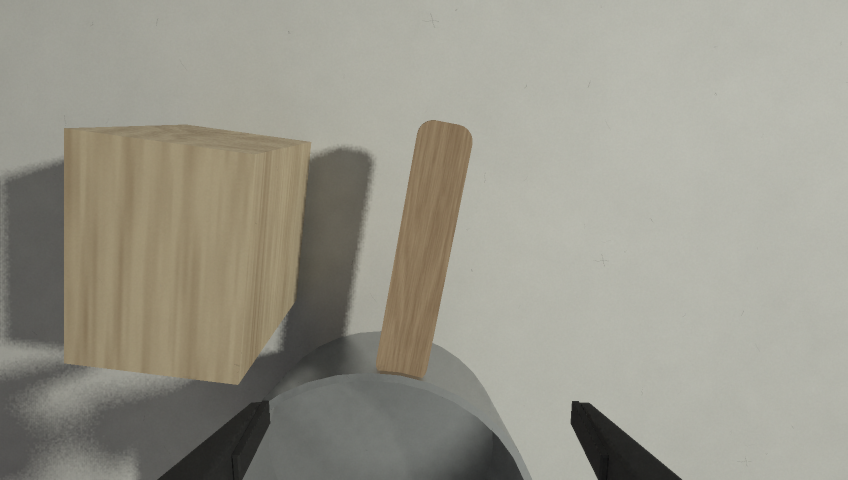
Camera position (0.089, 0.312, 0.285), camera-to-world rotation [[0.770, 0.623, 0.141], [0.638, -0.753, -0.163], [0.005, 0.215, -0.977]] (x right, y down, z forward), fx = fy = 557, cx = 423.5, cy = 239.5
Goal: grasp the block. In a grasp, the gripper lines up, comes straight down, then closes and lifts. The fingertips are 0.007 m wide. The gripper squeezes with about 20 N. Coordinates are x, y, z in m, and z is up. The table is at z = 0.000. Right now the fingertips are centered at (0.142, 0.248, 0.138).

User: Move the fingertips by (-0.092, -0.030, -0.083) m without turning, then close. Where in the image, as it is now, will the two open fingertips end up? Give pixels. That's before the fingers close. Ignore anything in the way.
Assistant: (103, 233) and (310, 234)

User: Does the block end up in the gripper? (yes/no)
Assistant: yes

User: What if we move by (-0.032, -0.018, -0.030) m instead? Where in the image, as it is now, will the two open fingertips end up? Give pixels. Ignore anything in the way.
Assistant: (185, 348) and (441, 349)

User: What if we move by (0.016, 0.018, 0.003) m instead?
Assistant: (352, 404) and (659, 405)
